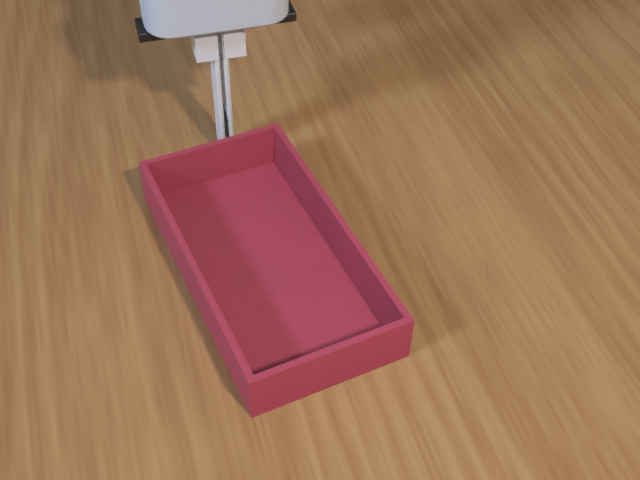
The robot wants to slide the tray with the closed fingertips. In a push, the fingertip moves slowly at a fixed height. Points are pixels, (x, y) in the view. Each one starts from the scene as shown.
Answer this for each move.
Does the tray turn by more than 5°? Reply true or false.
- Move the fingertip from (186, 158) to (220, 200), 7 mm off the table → false
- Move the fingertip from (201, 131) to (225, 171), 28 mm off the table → false
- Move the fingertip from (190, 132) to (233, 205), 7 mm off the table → false
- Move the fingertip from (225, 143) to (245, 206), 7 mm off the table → false
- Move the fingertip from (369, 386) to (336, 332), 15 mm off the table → false
